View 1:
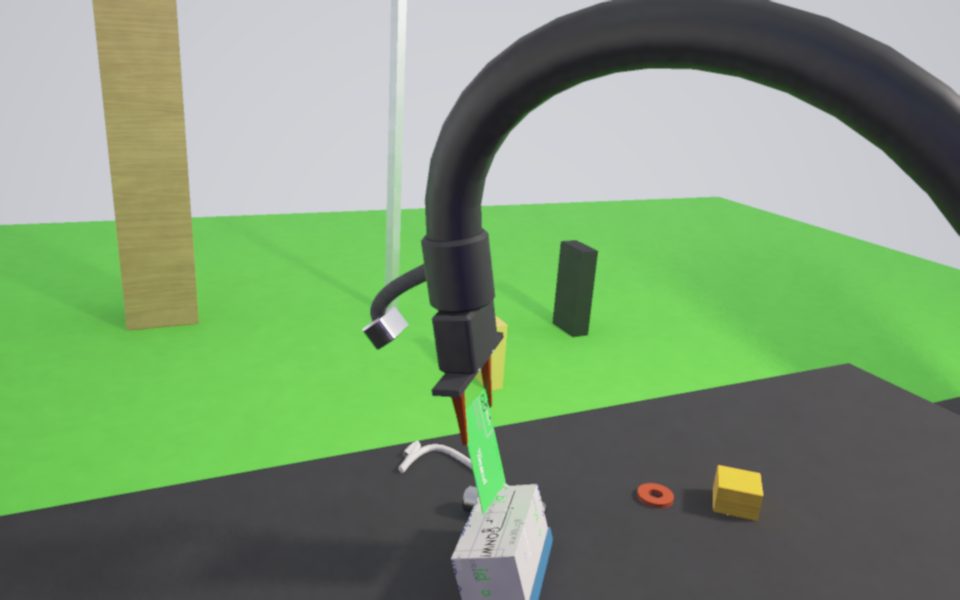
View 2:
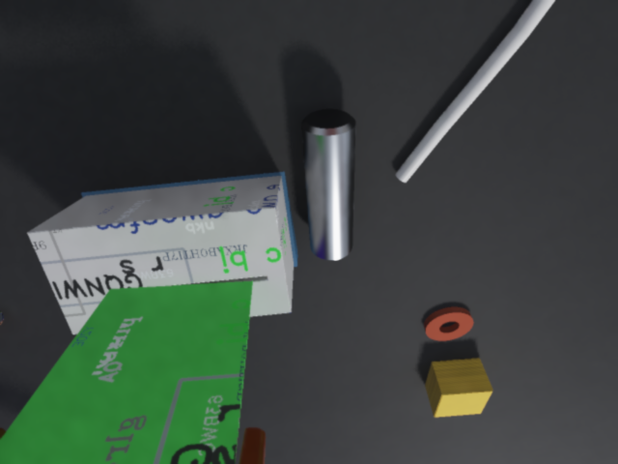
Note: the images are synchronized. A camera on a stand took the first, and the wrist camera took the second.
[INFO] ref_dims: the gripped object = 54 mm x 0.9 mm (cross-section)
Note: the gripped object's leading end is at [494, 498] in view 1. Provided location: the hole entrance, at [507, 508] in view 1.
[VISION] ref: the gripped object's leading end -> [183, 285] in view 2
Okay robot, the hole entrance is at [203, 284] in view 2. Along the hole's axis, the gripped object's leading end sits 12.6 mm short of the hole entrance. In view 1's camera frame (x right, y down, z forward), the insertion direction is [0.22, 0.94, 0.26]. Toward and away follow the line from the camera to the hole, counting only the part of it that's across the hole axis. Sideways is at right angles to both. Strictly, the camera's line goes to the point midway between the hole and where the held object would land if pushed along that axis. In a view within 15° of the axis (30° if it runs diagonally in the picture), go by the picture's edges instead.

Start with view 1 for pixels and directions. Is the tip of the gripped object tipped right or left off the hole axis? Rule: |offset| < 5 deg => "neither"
neither
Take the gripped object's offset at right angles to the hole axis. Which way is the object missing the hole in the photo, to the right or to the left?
It's missing it to the left.
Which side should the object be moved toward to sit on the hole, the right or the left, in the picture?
right
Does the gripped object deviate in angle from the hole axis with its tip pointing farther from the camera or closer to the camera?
Closer
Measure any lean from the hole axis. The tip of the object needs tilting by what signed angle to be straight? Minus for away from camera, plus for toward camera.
-4°
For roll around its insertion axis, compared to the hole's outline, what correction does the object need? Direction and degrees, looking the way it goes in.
Counterclockwise 6°
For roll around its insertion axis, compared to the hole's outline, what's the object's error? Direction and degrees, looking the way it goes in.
Clockwise 6°
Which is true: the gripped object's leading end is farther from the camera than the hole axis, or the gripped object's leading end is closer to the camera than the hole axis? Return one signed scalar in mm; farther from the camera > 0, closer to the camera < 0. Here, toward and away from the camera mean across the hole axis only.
-0.3
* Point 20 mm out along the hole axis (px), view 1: [502, 487]
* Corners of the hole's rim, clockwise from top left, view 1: [513, 490], [515, 490], [502, 528], [499, 528]
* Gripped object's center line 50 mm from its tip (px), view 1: [482, 442]
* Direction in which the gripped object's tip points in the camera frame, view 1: [0.20, 0.96, 0.19]
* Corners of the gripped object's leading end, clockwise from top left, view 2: [114, 288], [249, 280], [249, 282], [114, 290]
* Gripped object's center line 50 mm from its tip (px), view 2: [142, 384]
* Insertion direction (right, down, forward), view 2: [-0.03, -0.40, 0.91]
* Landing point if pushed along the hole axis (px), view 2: [191, 269]
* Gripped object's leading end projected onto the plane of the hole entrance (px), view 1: [497, 511]
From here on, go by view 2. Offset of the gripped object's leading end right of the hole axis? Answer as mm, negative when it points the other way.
-7.2
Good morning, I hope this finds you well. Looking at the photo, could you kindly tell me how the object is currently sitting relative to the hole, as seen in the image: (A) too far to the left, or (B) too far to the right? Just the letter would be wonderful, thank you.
A
